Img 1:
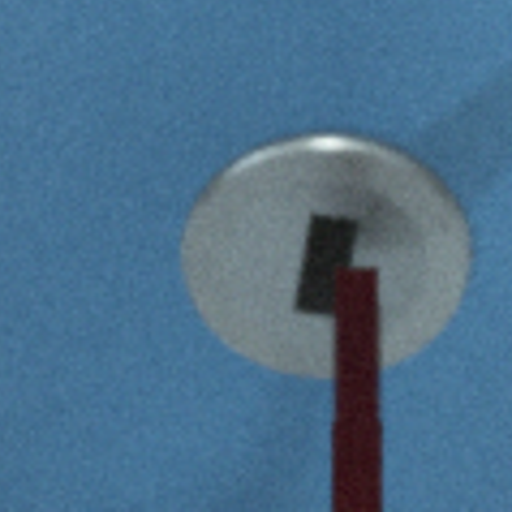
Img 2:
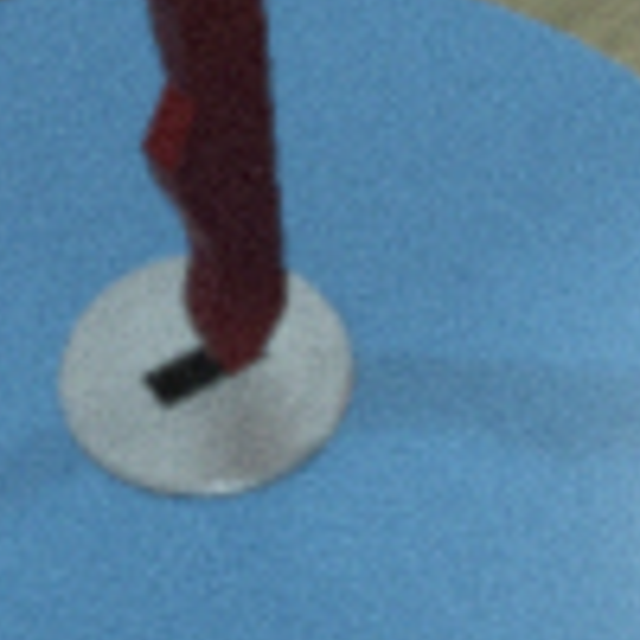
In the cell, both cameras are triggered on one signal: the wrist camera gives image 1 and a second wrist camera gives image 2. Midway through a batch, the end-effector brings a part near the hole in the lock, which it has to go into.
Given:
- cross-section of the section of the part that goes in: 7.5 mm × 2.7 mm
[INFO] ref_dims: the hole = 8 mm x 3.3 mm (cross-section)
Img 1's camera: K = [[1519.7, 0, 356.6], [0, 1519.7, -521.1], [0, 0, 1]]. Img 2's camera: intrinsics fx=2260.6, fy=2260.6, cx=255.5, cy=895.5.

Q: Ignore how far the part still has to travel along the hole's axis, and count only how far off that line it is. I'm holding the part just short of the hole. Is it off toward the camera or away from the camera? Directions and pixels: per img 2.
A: It's off toward the camera.
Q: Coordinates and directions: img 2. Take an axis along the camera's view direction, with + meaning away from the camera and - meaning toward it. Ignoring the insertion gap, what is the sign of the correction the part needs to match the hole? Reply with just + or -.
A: +
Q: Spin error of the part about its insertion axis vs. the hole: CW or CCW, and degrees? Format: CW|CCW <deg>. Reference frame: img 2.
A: CCW 9
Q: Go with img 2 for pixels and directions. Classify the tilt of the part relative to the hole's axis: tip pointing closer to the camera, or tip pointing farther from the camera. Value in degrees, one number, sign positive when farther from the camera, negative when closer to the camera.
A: 0
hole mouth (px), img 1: [326, 265]
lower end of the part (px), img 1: [357, 280]
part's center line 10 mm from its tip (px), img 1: [357, 414]
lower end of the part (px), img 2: [233, 356]
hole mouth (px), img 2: [204, 366]
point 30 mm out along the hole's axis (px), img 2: [158, 12]
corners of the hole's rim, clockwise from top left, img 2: [139, 377], [244, 322], [270, 355], [164, 411]
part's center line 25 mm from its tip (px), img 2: [200, 64]
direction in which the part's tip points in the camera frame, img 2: [0.06, 0.41, 0.91]
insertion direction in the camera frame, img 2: [0.06, 0.41, 0.91]
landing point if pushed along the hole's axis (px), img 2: [235, 377]
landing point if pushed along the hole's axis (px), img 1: [357, 254]
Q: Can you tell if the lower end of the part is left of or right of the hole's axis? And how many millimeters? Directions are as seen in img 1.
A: right, 2.0 mm
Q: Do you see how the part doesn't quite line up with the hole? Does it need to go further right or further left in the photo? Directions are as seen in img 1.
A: It needs to go further left.
